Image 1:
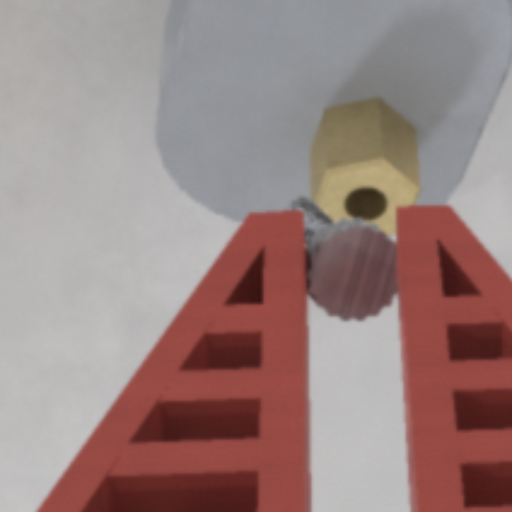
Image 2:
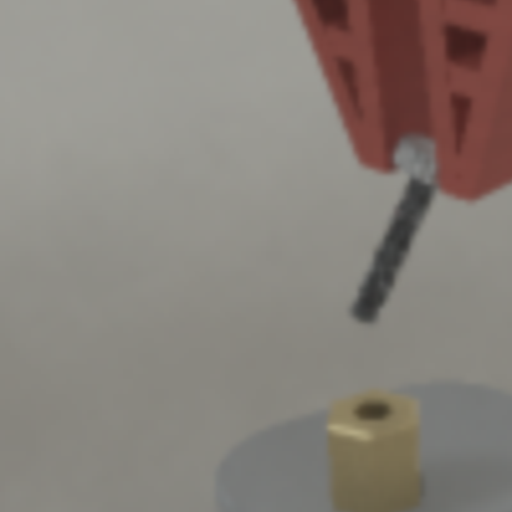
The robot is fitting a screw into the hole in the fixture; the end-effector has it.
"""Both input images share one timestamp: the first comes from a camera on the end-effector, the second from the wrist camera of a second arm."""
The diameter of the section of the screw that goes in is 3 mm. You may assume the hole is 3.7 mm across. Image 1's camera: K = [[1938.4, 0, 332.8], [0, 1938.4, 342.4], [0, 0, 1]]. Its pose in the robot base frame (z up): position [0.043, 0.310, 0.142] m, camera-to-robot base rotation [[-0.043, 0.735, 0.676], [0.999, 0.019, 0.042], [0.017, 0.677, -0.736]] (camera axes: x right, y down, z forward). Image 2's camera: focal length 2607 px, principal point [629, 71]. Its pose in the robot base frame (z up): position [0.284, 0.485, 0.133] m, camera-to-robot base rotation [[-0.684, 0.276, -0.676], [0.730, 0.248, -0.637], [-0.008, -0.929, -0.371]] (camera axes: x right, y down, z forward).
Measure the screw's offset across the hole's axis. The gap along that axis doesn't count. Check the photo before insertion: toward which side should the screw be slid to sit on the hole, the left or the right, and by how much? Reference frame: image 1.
The right, 5 mm
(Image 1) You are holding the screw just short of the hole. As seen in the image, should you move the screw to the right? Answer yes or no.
Yes
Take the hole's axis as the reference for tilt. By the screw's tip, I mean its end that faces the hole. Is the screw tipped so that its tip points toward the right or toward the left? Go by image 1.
Its tip points toward the left.
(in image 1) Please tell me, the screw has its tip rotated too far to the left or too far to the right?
Too far to the left.
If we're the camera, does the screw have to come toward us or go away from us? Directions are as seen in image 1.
away from us
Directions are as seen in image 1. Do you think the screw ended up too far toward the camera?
Yes
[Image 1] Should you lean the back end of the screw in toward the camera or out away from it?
away
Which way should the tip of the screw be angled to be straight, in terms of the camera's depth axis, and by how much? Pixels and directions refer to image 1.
Toward the camera, 24.1°
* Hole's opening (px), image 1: [365, 204]
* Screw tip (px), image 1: [301, 214]
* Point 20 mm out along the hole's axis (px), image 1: [373, 367]
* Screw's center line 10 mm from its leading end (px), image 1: [330, 246]
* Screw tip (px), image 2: [361, 317]
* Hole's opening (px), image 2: [372, 411]
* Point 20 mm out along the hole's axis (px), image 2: [363, 216]
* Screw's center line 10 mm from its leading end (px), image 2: [404, 225]
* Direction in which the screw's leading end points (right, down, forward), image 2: [-0.42, 0.89, 0.18]
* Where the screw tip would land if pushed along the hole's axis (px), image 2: [364, 377]
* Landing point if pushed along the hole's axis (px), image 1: [301, 165]
